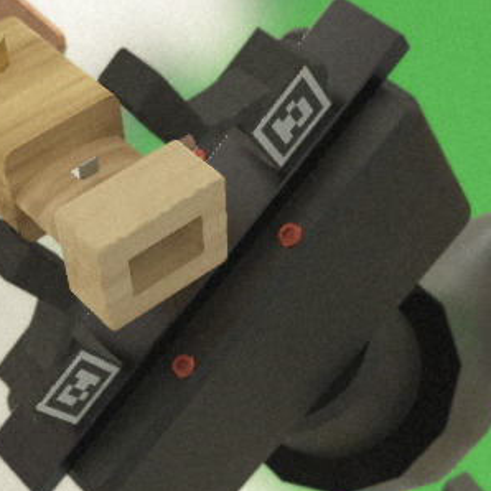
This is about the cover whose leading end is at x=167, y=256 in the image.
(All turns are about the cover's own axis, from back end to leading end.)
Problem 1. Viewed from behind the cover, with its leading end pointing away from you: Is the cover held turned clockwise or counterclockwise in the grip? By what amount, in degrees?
counterclockwise, 31°
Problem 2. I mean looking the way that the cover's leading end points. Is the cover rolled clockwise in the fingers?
no
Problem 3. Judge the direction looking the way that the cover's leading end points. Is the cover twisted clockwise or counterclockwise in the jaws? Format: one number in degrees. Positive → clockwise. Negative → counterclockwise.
-31
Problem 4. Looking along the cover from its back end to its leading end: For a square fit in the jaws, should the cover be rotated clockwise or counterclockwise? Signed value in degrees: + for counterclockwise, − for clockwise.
-31
